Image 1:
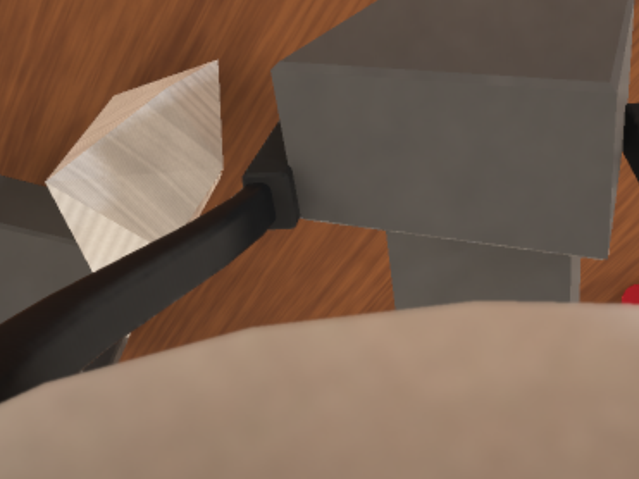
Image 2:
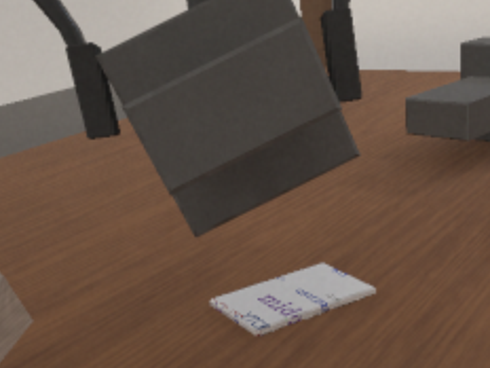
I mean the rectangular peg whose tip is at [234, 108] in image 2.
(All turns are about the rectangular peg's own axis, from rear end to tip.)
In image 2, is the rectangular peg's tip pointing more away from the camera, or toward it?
toward
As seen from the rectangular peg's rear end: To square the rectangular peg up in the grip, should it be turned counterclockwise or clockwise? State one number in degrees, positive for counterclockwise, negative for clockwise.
17
